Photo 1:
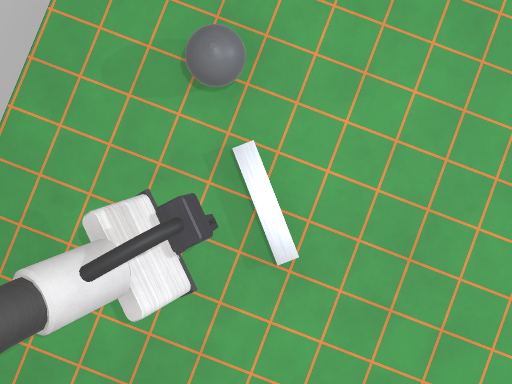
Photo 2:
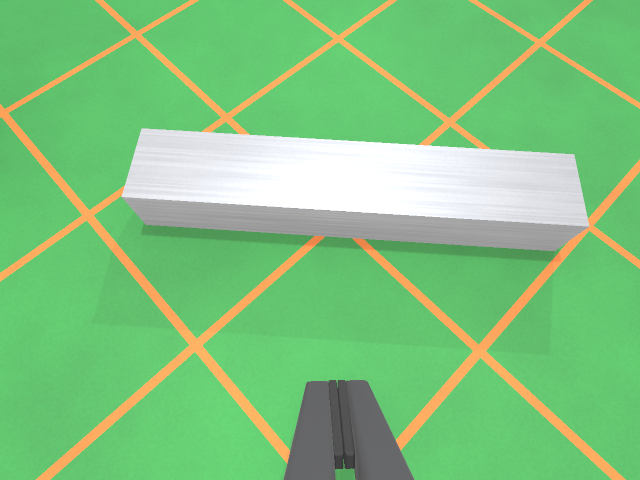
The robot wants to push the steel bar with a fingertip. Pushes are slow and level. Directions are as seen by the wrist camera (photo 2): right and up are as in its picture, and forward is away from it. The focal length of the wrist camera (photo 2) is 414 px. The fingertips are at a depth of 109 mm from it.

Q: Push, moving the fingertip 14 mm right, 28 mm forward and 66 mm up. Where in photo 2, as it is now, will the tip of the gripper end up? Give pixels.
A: (375, 158)

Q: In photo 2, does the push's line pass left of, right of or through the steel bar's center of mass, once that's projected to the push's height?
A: Right of it

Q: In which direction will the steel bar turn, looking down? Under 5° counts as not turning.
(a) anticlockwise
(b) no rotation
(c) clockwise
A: a
